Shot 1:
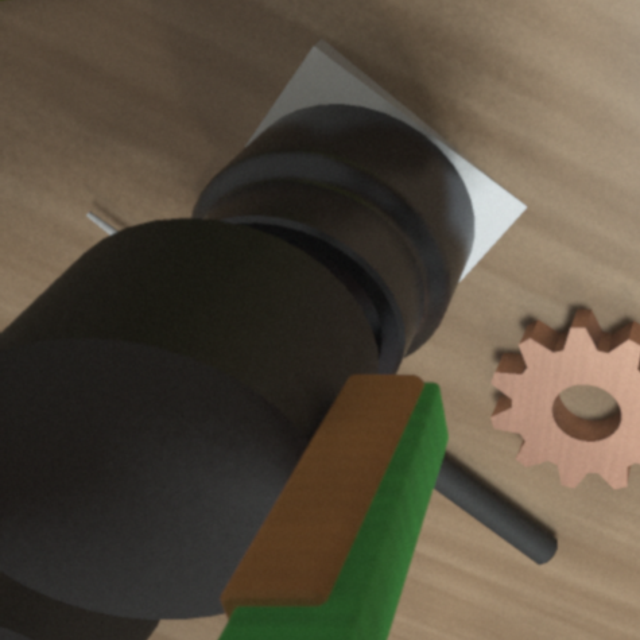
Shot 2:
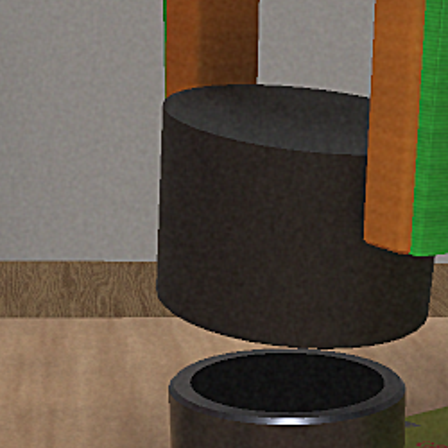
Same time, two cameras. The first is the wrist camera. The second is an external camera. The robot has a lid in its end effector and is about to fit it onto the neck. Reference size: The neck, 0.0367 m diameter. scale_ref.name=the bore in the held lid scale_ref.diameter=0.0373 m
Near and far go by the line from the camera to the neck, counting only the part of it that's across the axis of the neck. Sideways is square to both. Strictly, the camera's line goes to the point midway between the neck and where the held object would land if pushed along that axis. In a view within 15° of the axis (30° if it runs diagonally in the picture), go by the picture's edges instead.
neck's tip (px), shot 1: x=282, y=325
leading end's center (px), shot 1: x=223, y=352
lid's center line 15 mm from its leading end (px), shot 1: x=181, y=419
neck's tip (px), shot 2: x=288, y=380
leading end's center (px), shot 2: x=293, y=300
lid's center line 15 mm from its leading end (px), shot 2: x=301, y=206
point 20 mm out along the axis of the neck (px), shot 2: x=287, y=254
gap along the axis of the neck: 11.7 mm
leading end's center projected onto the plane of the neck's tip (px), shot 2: x=294, y=372
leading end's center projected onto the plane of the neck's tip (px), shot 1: x=257, y=307

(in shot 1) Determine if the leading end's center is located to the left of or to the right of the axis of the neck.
left

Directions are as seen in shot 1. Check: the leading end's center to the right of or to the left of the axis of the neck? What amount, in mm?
4.4 mm left

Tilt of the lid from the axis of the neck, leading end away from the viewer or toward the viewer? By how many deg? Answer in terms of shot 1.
5 degrees away

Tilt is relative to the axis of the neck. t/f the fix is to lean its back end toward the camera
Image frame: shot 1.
false

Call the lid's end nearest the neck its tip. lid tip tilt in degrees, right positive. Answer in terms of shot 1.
-3

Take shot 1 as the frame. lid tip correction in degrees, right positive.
3
